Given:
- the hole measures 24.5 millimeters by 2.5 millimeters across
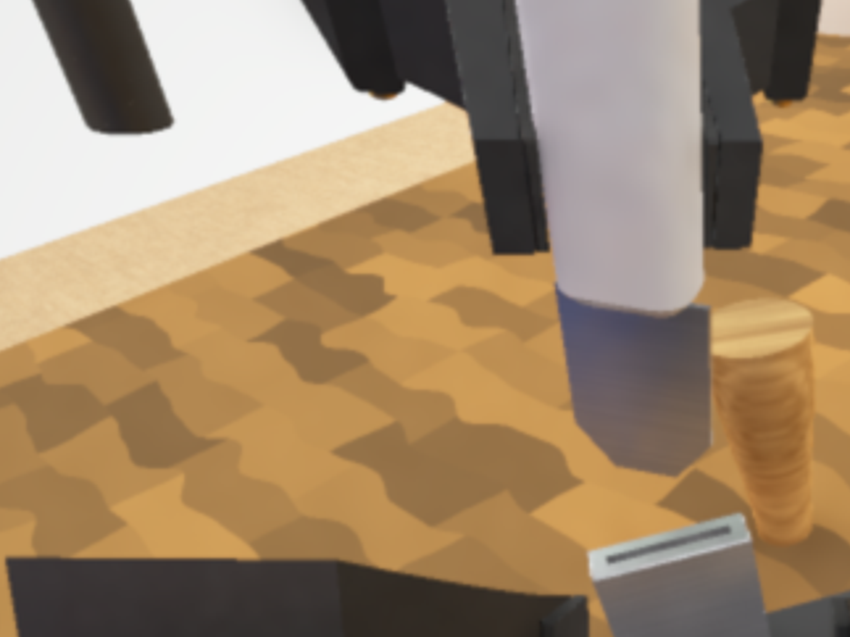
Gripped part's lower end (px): [646, 471]
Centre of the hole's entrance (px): [668, 544]
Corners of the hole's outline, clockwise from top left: [605, 556], [729, 525], [731, 532], [606, 565]
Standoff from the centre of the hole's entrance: 21 mm
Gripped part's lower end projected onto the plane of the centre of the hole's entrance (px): [672, 562]

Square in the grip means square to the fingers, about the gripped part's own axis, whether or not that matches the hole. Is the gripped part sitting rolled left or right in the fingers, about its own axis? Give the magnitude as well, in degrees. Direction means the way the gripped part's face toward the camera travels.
Left, 27°

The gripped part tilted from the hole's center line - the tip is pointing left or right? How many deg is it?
Left, 9°

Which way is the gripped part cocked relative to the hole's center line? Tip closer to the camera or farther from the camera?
Farther

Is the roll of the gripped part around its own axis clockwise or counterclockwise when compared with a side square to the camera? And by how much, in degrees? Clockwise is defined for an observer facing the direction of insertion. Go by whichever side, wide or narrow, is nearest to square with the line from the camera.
Clockwise, 22°

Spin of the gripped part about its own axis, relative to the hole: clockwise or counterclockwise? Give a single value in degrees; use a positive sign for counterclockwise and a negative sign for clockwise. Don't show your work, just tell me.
-27

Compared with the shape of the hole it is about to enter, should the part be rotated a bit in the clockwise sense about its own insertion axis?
No

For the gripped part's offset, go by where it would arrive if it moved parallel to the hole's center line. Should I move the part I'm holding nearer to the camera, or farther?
I should move it farther.
